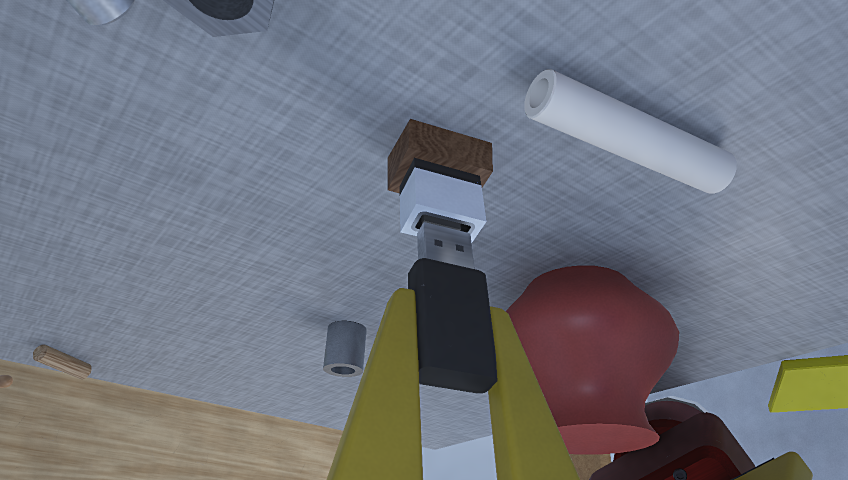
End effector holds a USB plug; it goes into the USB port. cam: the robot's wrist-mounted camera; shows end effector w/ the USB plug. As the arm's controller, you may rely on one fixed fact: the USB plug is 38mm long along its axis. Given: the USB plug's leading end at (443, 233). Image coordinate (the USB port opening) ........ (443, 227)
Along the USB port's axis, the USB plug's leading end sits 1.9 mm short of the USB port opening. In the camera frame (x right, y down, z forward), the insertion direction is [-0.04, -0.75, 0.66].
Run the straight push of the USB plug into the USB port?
Yes. It's lined up and straight, so push it straight in.

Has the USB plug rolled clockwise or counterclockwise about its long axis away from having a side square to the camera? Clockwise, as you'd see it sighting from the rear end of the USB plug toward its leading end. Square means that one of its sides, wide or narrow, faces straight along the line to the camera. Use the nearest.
Clockwise
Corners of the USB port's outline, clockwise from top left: (422, 213), (472, 226), (462, 239), (414, 227)
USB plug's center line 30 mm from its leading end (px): (452, 343)
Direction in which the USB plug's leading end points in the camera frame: [-0.04, -0.76, 0.65]
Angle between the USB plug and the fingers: 0°
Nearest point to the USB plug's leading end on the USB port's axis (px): (443, 233)
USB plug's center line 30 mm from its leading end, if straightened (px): (452, 342)
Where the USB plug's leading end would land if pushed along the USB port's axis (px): (443, 227)
